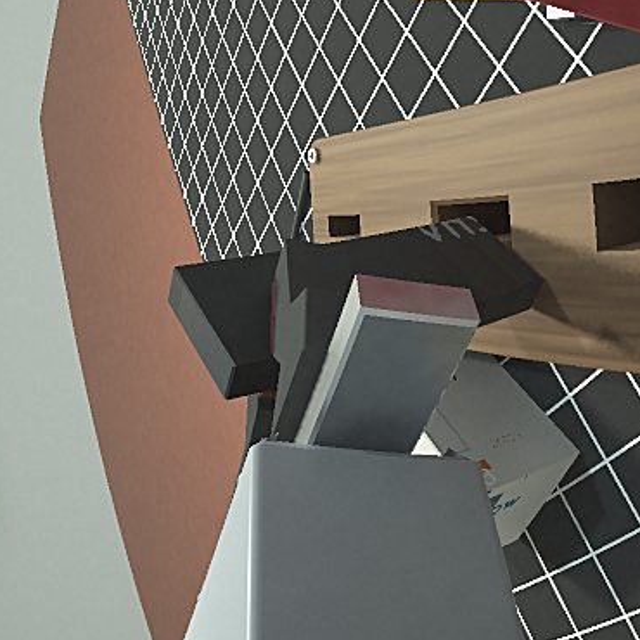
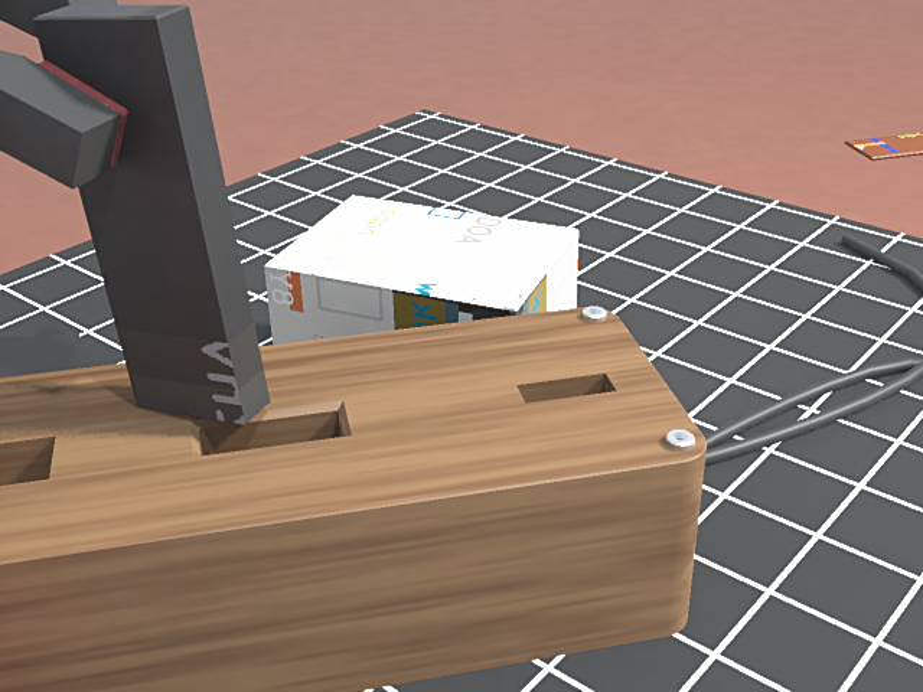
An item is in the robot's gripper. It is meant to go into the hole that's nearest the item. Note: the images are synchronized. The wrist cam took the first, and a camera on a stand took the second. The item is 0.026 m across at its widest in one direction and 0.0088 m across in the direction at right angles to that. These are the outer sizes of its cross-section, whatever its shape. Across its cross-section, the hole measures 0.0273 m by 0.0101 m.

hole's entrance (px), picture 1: (468, 223)
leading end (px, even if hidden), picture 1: (501, 261)
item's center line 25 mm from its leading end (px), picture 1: (422, 282)
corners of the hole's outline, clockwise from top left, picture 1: (433, 205), (504, 200), (507, 243), (436, 243)
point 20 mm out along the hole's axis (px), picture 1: (403, 231)
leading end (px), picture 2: (203, 405)
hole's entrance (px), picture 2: (270, 427)
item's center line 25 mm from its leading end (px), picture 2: (176, 292)
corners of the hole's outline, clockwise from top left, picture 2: (198, 423), (337, 404), (344, 432), (199, 452)
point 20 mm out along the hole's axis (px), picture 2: (259, 338)
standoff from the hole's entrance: 1.3 mm
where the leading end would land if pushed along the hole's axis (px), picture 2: (204, 411)
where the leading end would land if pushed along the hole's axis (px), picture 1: (505, 260)

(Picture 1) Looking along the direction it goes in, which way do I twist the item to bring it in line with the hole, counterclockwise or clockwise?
Twist it 36° counterclockwise.

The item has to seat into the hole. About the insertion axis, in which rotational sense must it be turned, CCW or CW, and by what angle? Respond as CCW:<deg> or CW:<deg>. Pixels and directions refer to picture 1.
CCW:36

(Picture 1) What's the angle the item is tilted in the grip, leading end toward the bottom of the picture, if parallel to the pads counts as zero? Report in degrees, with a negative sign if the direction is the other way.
0

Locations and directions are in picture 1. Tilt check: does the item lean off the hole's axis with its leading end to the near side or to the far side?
far side

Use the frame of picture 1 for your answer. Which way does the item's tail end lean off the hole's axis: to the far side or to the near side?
near side

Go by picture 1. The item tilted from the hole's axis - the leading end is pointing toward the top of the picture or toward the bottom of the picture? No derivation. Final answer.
up

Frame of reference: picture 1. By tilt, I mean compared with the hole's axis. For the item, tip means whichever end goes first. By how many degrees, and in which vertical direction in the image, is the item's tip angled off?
4° up

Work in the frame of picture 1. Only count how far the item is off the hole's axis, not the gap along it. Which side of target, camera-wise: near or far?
Near.

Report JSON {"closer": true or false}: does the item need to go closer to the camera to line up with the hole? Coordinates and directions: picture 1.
{"closer": false}
